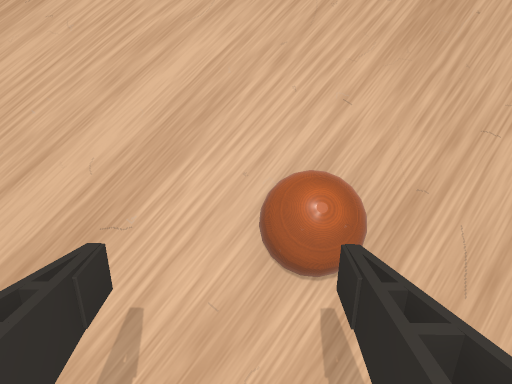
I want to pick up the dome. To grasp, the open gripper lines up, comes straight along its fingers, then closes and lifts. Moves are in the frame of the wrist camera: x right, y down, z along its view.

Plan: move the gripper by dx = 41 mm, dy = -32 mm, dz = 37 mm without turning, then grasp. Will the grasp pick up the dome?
No
